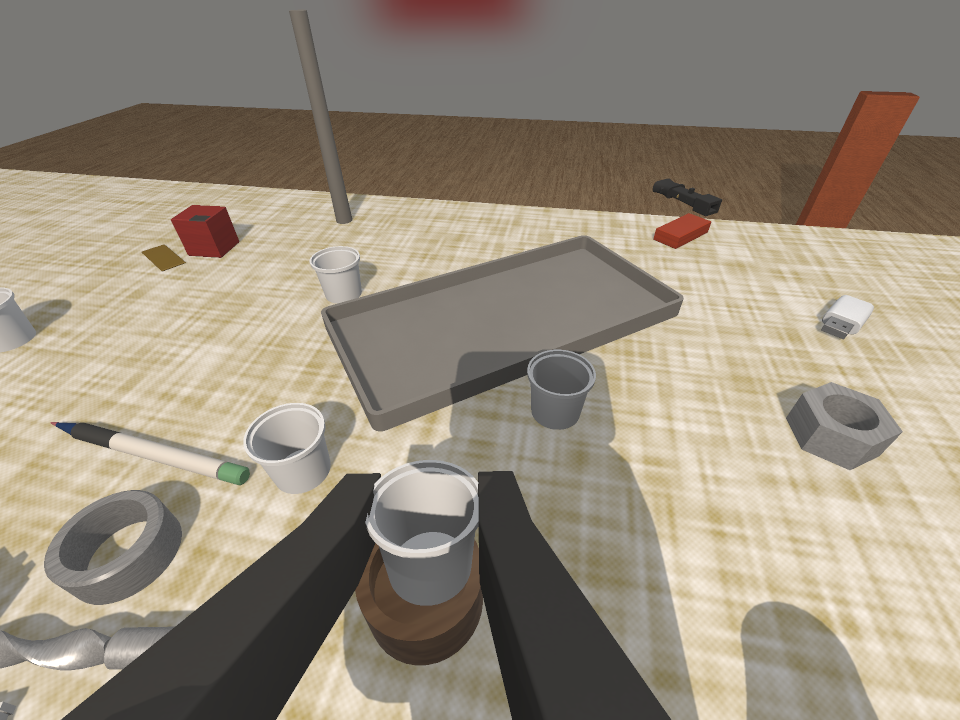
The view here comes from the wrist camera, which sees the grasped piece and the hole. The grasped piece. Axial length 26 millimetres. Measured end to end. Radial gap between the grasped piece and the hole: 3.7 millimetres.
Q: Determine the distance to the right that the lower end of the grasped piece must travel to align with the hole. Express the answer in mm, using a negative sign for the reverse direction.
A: -3.3

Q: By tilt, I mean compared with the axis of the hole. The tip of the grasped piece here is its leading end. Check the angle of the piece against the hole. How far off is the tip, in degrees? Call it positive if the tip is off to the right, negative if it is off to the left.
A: -4°

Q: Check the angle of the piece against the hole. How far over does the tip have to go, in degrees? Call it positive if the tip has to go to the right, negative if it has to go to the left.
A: +4°

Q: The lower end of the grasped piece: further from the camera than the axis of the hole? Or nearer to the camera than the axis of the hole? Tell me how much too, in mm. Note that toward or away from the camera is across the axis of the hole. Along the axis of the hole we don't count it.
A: 5.2 mm nearer

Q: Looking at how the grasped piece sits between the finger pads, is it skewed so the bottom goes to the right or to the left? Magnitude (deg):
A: 1° left

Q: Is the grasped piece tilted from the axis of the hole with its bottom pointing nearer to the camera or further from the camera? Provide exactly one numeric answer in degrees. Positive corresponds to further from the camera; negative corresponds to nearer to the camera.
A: -10

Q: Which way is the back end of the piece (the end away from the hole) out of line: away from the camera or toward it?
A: Away from the camera

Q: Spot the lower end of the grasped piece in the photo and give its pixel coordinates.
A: (430, 565)

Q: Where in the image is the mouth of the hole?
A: (419, 569)

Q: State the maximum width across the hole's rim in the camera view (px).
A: 106

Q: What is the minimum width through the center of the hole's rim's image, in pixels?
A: 95

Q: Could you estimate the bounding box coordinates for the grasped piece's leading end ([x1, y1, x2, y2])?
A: [388, 531, 471, 605]

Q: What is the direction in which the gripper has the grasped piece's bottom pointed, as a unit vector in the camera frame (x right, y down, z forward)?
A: [0.00, 0.86, 0.52]

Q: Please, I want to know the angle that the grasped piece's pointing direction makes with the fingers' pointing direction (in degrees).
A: 68

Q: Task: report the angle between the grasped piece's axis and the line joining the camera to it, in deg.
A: 35

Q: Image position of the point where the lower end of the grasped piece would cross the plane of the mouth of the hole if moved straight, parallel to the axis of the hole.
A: (433, 583)
